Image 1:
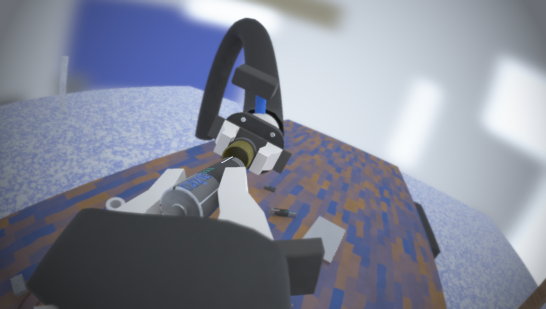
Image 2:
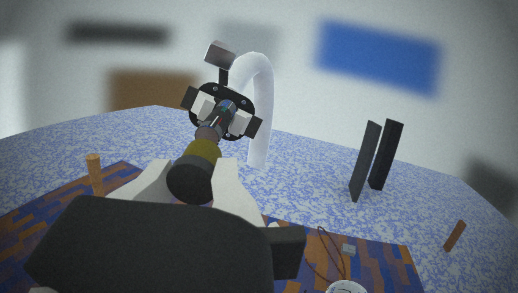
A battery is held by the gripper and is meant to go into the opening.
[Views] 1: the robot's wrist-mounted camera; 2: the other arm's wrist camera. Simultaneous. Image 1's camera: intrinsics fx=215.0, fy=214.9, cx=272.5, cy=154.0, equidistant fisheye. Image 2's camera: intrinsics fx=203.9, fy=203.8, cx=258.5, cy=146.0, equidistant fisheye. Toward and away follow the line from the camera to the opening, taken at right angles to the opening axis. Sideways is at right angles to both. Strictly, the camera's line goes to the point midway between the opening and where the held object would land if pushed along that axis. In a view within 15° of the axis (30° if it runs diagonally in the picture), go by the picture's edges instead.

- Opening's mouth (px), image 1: (235, 159)
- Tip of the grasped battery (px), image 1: (232, 170)
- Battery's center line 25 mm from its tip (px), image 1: (218, 181)
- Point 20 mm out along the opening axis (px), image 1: (228, 166)
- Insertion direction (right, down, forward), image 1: [0.05, -0.22, 0.97]
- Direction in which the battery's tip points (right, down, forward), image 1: [0.11, -0.15, 0.98]
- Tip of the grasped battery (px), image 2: (206, 137)
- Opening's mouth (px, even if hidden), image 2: (203, 155)
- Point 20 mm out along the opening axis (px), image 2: (210, 140)
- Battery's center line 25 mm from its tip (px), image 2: (216, 123)
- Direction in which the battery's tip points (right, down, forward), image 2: [-0.08, 0.48, -0.88]
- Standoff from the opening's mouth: 24.1 mm
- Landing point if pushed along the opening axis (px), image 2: (198, 154)
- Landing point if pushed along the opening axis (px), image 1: (239, 161)
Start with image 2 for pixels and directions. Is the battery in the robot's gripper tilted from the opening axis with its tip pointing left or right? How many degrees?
4 degrees left
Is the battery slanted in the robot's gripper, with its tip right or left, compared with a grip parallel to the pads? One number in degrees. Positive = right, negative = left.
-7
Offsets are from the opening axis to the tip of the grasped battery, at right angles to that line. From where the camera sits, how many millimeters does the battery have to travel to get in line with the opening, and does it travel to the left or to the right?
3.1 mm, to the right
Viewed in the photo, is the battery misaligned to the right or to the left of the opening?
Left
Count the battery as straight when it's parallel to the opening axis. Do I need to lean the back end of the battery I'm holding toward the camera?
No.
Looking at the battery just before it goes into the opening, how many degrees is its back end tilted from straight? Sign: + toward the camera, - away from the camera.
+4°
